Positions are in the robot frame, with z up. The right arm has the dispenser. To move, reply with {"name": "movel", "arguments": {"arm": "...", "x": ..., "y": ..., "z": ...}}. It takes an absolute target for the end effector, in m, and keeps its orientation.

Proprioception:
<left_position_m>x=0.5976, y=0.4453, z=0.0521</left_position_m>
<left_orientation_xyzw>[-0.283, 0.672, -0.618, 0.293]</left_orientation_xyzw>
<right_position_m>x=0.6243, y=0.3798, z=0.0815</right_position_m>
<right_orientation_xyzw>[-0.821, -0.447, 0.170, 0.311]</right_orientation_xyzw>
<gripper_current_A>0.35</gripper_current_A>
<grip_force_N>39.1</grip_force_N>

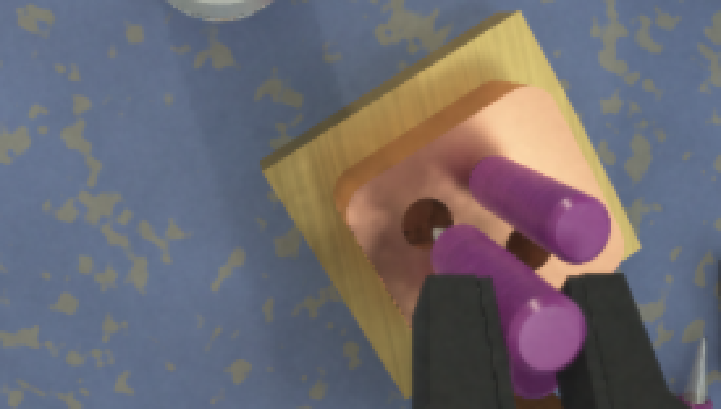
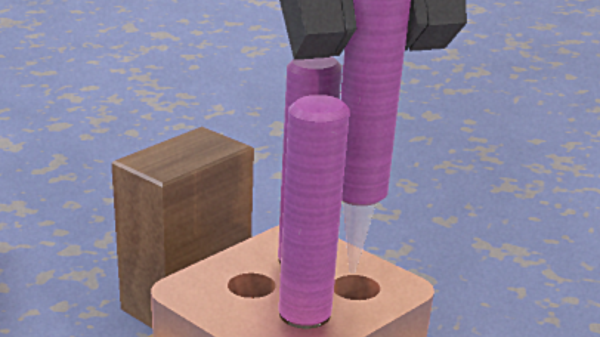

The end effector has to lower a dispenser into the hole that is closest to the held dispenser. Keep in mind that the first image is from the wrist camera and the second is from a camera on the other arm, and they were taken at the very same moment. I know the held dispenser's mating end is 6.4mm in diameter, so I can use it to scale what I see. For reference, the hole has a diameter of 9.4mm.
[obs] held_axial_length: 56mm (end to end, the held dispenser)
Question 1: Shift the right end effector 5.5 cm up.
{"name": "movel", "arguments": {"arm": "right", "x": 0.6243, "y": 0.3798, "z": 0.1365}}
